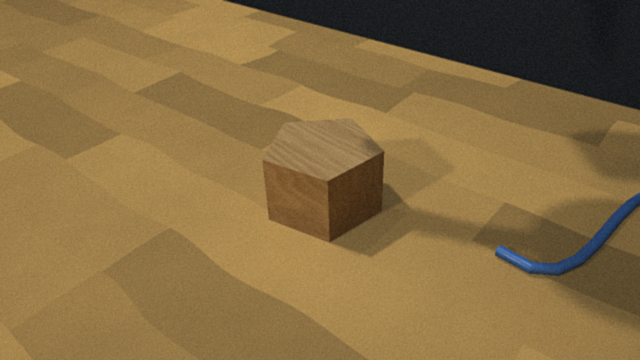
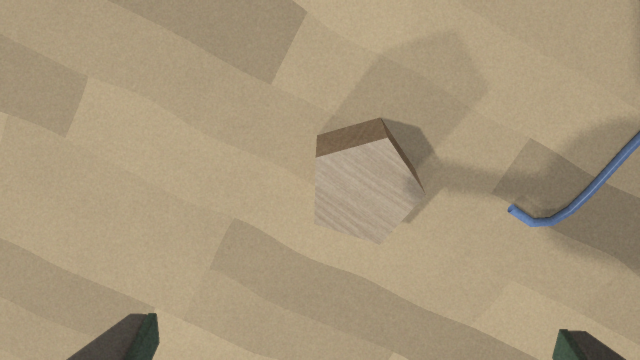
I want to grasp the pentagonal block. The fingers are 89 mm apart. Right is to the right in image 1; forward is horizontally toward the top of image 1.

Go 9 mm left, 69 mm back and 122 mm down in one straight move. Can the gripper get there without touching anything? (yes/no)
yes
